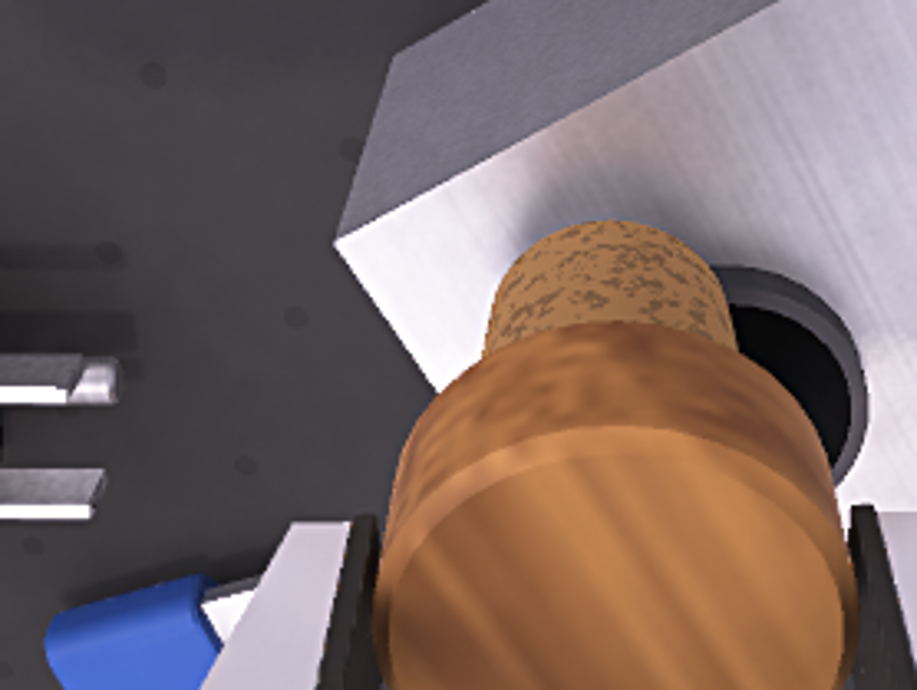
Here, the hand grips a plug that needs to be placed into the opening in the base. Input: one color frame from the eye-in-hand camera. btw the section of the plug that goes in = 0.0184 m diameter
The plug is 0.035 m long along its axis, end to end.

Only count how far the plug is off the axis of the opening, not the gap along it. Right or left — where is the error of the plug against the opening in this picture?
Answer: Left
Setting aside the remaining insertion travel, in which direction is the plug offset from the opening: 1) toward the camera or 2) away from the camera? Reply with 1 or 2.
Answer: 1
